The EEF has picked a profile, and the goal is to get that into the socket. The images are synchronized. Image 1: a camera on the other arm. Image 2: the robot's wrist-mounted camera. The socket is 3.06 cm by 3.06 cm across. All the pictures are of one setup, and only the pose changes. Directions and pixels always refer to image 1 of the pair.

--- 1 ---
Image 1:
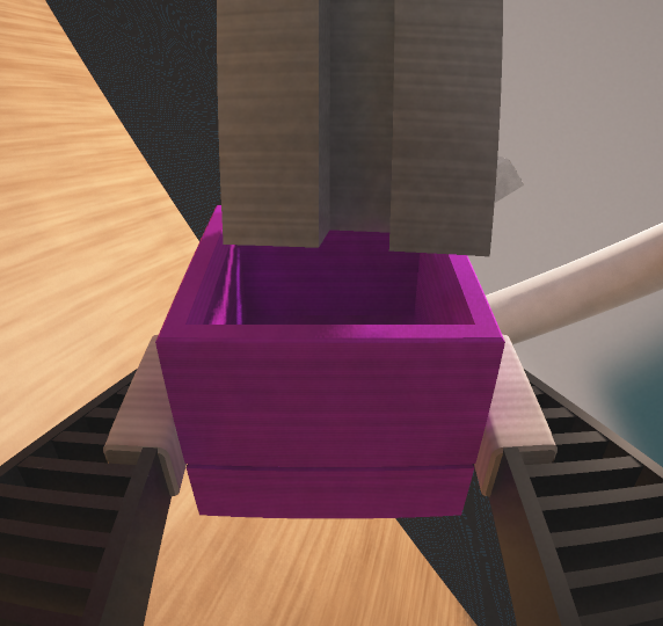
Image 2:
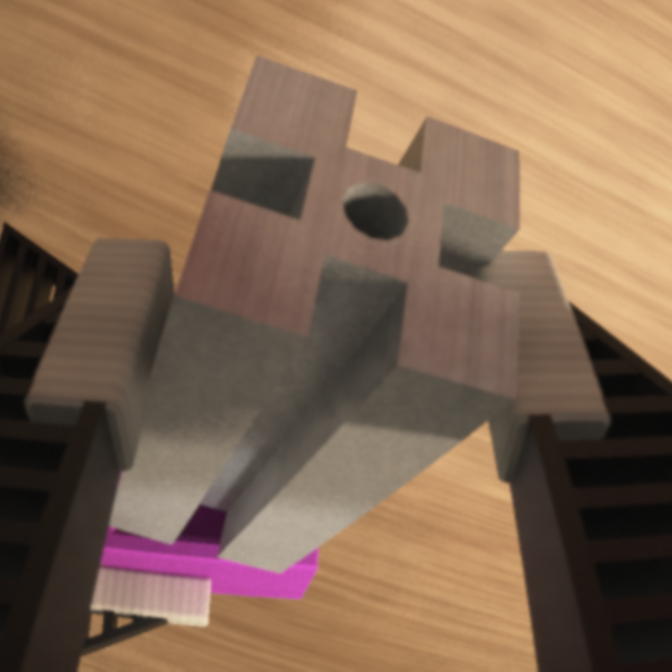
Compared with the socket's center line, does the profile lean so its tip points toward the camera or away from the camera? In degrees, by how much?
11 degrees toward

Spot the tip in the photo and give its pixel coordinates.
[365, 219]

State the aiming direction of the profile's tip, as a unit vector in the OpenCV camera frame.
[0.00, 0.93, 0.38]

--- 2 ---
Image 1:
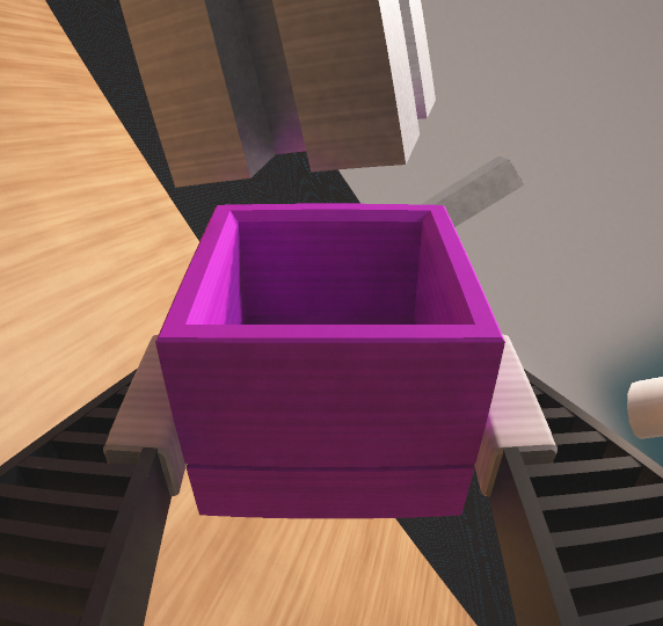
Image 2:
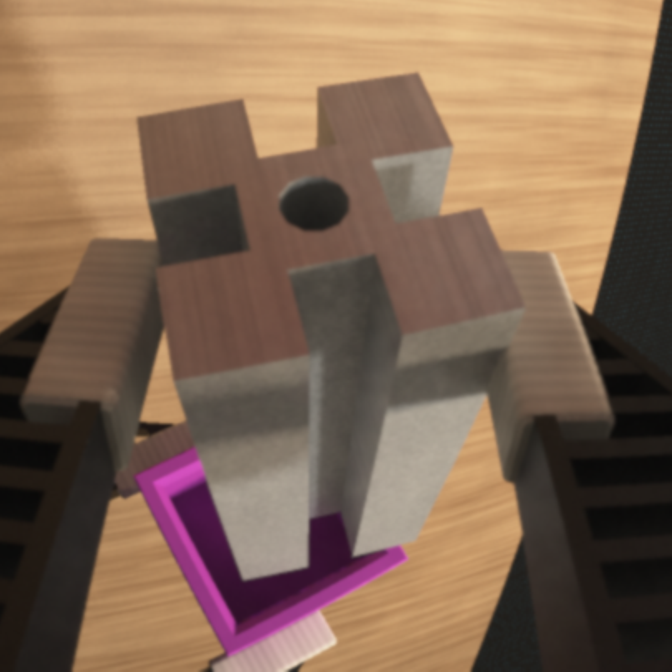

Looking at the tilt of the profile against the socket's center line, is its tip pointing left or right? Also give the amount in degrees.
11 degrees right

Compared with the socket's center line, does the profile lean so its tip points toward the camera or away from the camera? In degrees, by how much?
0 degrees

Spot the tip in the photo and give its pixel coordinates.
[317, 136]

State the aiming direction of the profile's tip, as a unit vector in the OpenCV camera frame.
[0.19, 0.82, 0.54]

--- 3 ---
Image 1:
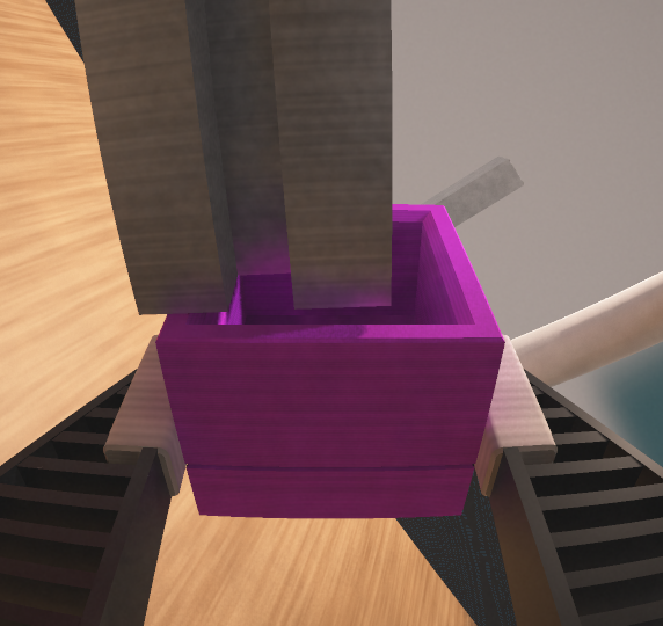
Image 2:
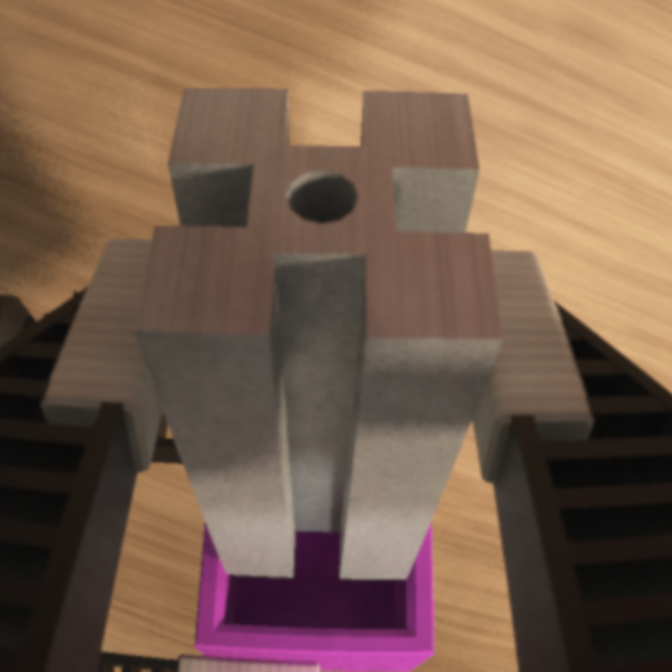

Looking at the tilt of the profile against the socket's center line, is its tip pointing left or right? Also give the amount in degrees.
3 degrees right

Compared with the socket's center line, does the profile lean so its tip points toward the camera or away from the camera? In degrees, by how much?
0 degrees

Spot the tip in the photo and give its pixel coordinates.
[272, 250]

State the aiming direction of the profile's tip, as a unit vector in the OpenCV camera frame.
[0.04, 0.83, 0.56]

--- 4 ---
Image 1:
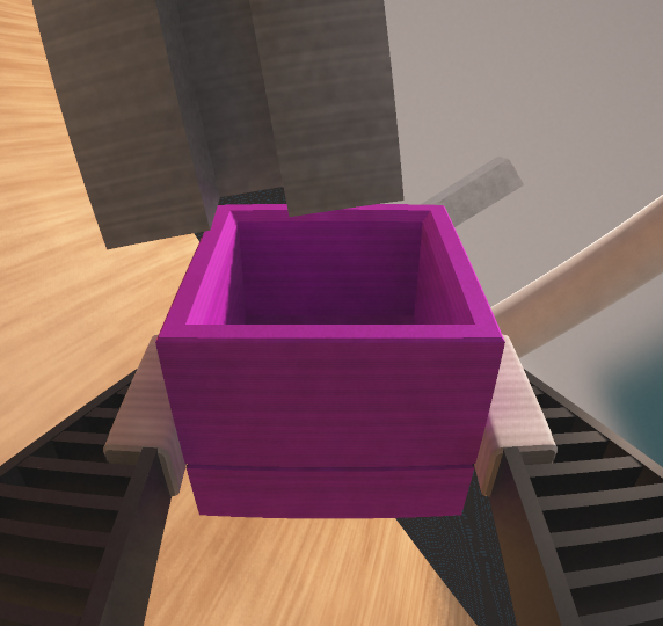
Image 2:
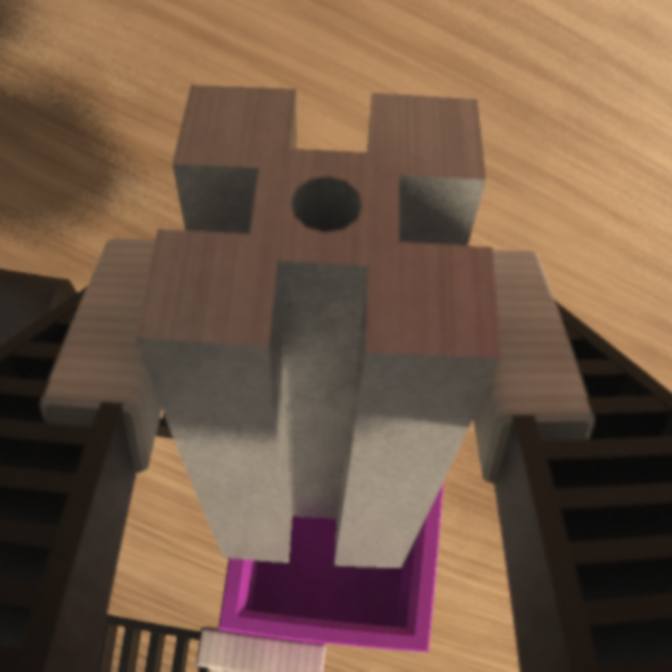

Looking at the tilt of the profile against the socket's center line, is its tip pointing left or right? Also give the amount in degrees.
8 degrees right

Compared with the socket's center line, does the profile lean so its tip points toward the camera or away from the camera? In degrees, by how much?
1 degree away

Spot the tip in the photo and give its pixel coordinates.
[257, 171]

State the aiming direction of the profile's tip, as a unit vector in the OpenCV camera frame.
[0.14, 0.81, 0.57]

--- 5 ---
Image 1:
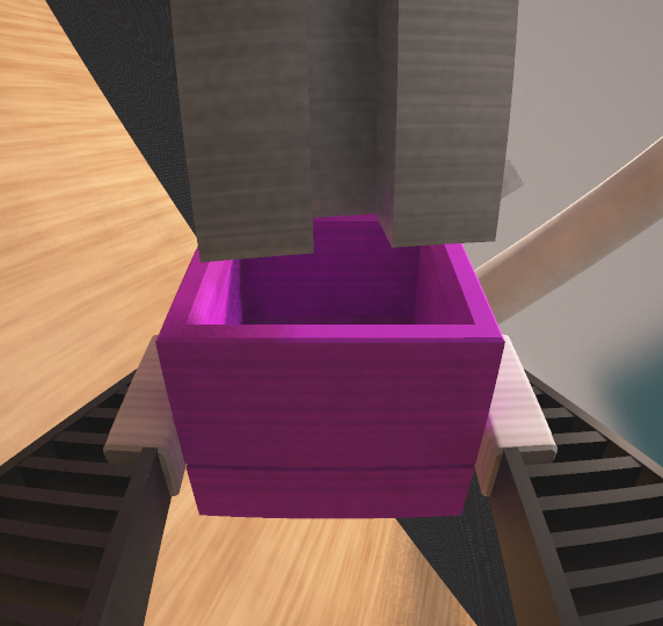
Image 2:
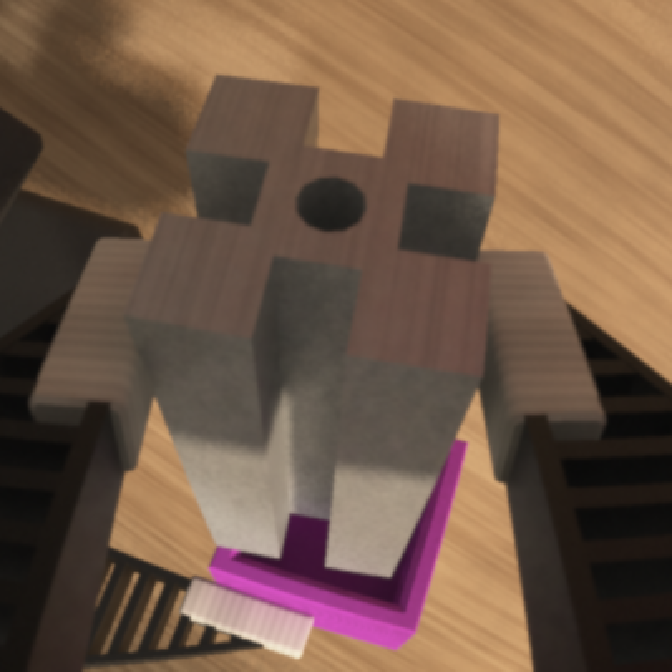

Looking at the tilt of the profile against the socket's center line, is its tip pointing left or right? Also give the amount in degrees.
1 degree right

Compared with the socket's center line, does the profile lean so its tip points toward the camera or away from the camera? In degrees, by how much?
1 degree away

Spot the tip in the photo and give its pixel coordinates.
[333, 194]

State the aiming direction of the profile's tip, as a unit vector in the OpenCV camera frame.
[0.02, 0.83, 0.56]

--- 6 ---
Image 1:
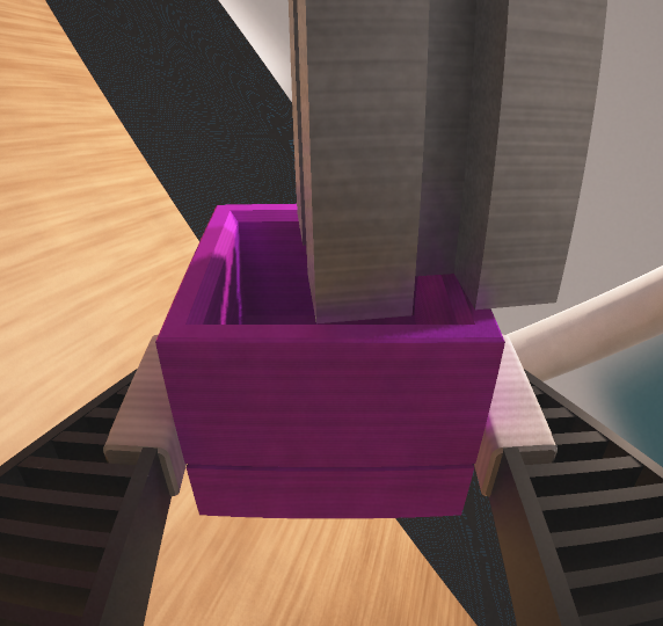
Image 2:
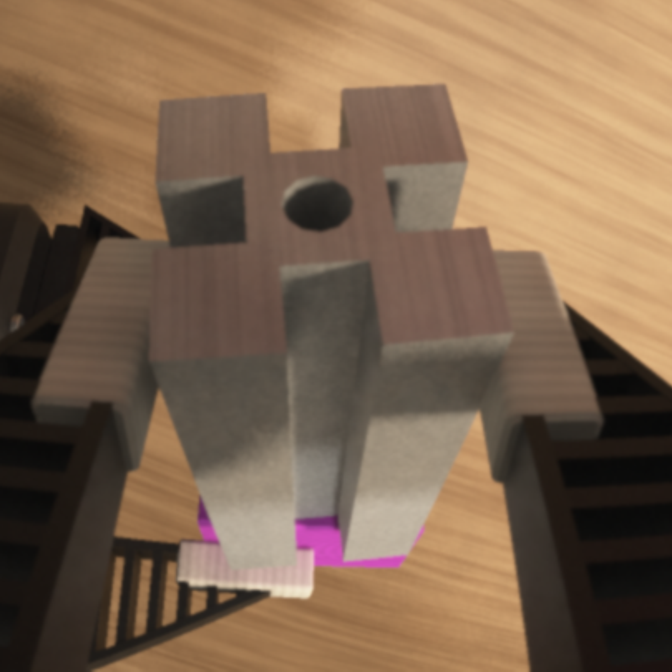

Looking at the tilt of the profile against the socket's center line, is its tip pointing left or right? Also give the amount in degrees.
1 degree right

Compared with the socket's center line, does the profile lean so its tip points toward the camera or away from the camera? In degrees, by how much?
2 degrees away

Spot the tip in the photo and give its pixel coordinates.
[413, 251]

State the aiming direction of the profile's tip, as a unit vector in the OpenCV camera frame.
[0.02, 0.82, 0.58]
